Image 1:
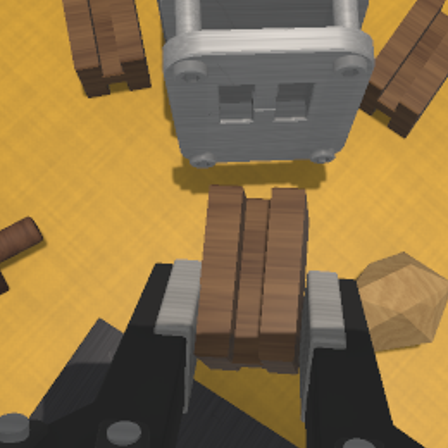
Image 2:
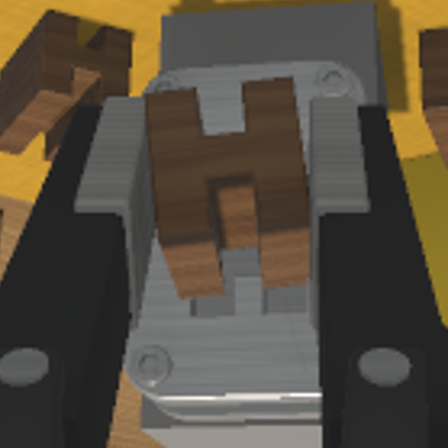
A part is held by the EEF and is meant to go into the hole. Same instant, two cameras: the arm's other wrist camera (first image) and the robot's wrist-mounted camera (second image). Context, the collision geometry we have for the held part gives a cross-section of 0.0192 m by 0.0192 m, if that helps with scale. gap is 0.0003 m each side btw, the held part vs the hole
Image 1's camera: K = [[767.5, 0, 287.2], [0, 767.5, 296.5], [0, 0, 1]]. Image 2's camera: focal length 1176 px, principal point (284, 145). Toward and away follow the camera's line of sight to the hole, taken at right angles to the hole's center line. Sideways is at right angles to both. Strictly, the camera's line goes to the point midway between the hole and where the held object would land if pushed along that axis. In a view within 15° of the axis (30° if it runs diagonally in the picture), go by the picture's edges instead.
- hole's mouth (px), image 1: (265, 104)
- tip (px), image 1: (262, 202)
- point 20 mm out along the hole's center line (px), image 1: (270, 192)
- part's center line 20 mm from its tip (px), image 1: (254, 295)
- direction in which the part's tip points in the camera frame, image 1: [0.07, -0.97, 0.22]
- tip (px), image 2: (237, 230)
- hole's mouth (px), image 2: (248, 257)
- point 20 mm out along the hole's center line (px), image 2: (227, 217)
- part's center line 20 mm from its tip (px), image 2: (231, 189)
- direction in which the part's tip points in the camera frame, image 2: [0.00, 0.35, 0.94]
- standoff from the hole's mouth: 2.3 cm
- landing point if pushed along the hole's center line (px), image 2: (260, 276)
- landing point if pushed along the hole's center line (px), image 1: (256, 98)
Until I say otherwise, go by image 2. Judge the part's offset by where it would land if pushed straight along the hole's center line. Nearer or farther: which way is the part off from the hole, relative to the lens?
Nearer
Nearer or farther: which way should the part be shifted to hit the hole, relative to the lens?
Farther
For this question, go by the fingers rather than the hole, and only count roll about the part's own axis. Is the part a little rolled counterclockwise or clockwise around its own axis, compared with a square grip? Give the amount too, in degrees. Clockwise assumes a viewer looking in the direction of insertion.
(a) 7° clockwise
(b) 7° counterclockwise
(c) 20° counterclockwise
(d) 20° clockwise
b
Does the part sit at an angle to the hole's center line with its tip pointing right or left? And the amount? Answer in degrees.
left, 5°
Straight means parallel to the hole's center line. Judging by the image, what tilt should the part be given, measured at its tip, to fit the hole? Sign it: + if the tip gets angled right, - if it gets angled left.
5°
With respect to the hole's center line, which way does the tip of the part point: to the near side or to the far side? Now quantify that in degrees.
far side, 7°
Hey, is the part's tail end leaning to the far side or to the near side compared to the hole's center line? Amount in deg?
near side, 7°
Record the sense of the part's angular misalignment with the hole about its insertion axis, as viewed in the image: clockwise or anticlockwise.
anticlockwise
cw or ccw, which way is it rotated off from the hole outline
ccw
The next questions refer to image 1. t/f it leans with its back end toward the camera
true
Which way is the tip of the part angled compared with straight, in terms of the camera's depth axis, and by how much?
Away from the camera, 4°
